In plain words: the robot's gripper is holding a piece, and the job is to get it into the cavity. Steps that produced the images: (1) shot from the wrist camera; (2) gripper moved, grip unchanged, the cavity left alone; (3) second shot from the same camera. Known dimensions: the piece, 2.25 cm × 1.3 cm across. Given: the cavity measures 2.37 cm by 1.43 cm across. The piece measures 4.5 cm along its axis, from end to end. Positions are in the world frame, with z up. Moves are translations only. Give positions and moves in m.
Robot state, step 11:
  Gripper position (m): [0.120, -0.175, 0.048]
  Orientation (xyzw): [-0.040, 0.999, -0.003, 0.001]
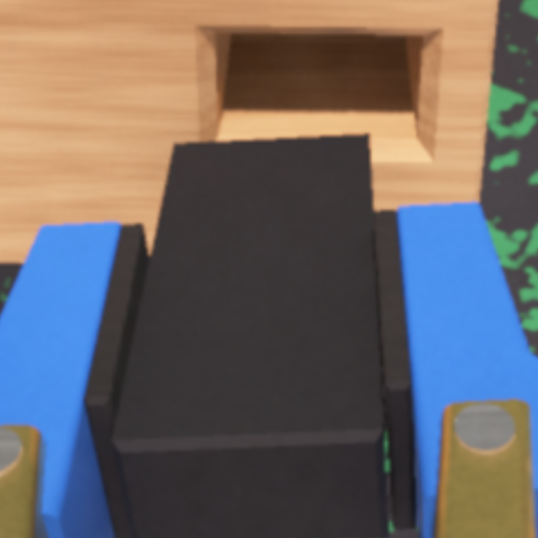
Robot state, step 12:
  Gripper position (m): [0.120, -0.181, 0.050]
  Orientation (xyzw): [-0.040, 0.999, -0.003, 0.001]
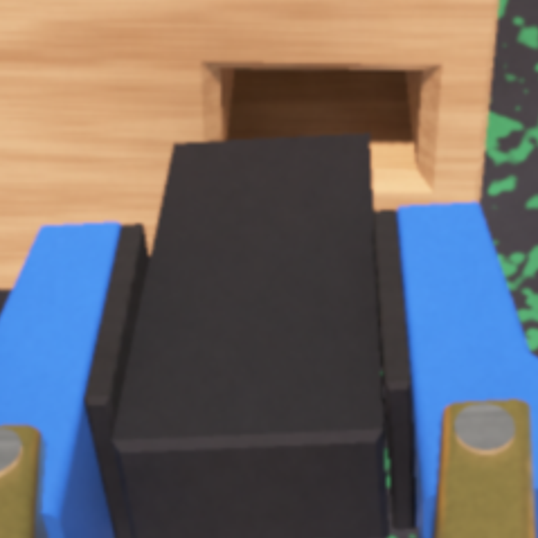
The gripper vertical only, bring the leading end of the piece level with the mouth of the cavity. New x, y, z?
[0.120, -0.181, 0.046]

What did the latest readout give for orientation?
[-0.040, 0.999, -0.003, 0.001]

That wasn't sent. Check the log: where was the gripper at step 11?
[0.120, -0.175, 0.048]

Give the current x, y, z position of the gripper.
[0.120, -0.181, 0.050]
